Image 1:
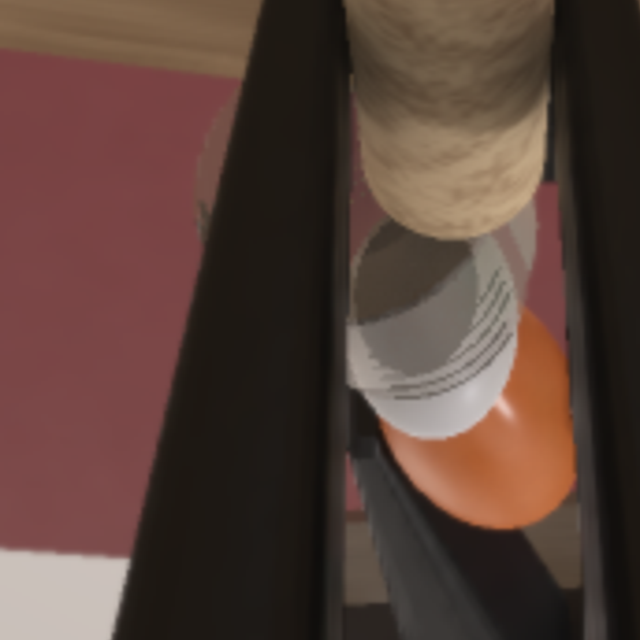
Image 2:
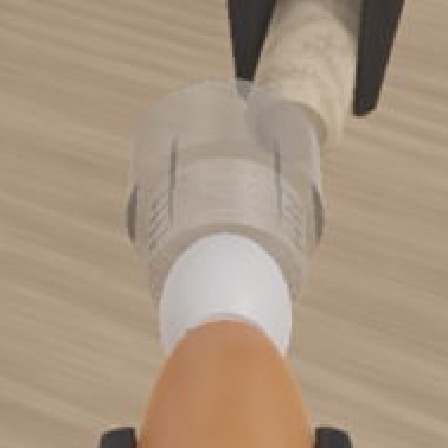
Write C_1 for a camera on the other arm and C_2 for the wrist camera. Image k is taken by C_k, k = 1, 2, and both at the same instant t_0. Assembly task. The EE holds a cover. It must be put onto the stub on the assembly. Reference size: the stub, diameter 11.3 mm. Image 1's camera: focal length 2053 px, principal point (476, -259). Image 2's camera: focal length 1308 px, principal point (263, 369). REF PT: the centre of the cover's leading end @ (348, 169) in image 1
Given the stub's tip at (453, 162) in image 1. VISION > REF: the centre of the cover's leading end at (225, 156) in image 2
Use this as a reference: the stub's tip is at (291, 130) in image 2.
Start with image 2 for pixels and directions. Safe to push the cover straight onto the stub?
No. Swing the cover's rear end 10.2° left and 3.9° to the far side, pivoting on its leading end. Move the cover 6.4 mm right and 2.8 mm to the near side. Then guide it straight on.
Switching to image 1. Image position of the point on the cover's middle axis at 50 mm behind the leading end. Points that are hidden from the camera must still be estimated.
(489, 422)
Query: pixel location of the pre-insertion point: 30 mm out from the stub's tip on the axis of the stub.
(457, 327)
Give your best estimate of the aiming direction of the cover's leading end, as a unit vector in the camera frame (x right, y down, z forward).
[-0.19, -0.59, -0.79]
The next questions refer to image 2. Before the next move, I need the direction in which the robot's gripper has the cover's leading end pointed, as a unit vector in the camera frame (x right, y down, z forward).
[-0.02, -0.72, 0.69]
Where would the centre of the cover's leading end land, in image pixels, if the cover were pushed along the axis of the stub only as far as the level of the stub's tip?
(232, 133)
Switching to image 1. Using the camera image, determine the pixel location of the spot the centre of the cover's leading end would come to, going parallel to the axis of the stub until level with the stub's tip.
(344, 143)
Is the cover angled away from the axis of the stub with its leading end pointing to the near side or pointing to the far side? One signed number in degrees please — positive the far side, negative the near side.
+2.5
